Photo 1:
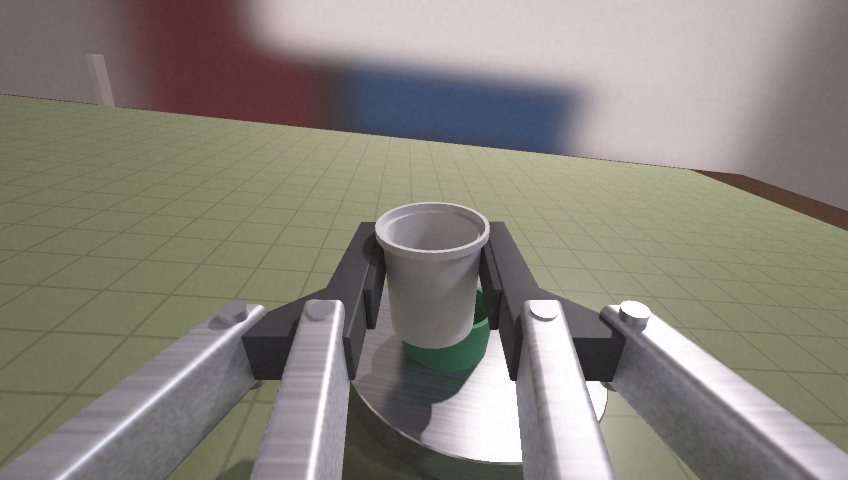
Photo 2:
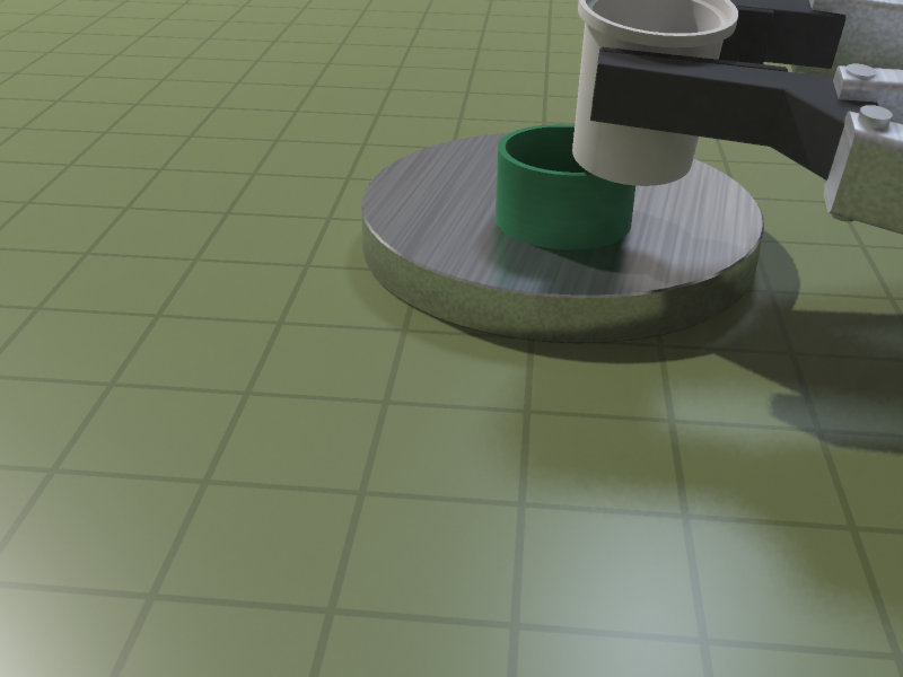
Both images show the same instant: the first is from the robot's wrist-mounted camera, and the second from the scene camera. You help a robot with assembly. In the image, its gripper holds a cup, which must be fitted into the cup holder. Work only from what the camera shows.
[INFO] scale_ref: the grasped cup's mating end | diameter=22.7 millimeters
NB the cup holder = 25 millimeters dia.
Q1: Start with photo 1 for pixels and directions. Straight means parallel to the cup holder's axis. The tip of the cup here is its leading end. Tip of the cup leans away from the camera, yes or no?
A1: Yes

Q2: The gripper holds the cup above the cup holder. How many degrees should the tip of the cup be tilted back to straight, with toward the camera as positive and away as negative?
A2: +4°

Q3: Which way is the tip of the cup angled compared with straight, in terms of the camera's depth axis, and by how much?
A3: Away from the camera, 4°

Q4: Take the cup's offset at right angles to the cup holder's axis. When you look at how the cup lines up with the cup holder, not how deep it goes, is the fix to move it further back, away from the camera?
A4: Yes

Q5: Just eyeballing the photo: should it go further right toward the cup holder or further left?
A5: It should go further right.

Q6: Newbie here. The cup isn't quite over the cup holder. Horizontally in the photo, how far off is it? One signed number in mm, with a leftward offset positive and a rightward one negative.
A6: +4.4 mm

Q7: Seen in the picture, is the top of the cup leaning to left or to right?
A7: left

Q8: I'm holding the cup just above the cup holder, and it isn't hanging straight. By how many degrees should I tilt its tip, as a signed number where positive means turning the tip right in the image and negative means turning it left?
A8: -7°
